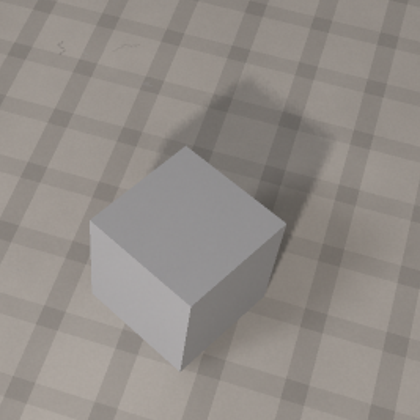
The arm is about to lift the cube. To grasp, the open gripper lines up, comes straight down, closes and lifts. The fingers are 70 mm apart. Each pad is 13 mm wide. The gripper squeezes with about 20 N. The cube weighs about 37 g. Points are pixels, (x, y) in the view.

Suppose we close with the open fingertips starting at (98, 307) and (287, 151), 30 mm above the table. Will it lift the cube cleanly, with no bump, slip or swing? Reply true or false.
true
